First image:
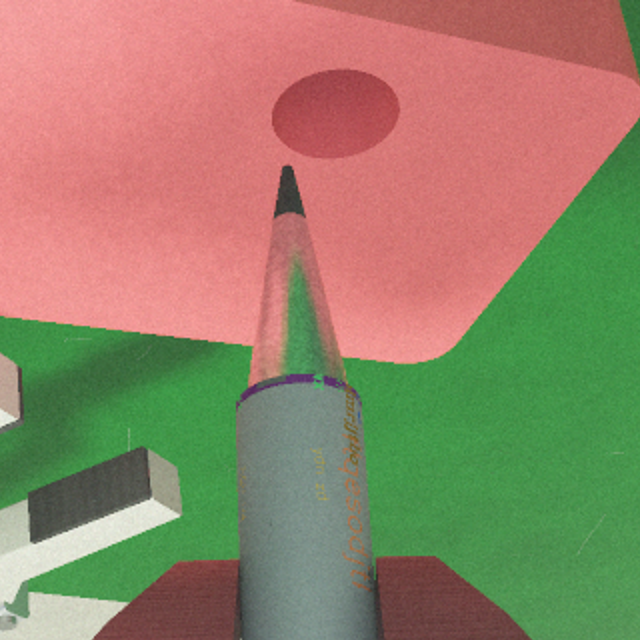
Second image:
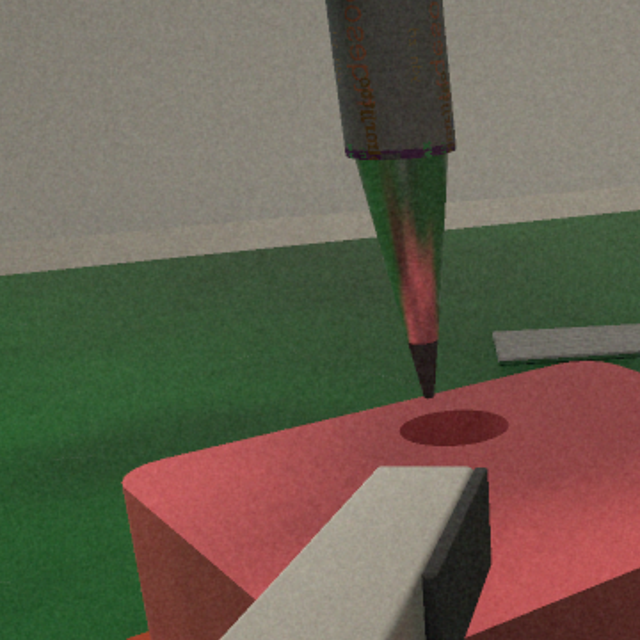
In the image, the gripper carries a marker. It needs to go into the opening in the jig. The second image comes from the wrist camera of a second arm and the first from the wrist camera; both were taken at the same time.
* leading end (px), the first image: (287, 168)
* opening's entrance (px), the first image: (335, 115)
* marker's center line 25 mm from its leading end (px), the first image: (294, 326)
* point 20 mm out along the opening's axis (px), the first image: (351, 235)
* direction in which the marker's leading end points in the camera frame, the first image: [-0.06, -0.89, 0.45]
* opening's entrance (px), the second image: (454, 427)
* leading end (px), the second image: (429, 397)
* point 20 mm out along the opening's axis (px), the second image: (446, 304)
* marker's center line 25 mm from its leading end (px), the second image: (410, 233)
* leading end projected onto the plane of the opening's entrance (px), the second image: (432, 442)
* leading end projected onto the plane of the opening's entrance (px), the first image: (282, 126)

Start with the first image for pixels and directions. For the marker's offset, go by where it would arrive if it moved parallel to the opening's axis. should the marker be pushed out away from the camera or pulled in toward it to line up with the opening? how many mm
pulled in toward the camera, 0.8 mm

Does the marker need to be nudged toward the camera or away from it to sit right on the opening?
Toward it

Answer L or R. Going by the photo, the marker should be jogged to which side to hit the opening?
R

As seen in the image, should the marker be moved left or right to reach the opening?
Right

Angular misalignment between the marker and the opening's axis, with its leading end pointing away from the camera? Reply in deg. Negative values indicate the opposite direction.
0.4

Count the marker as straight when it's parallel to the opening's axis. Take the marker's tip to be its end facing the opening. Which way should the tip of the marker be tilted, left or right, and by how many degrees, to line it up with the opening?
Left, 2.6 degrees

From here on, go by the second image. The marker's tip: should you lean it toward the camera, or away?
toward
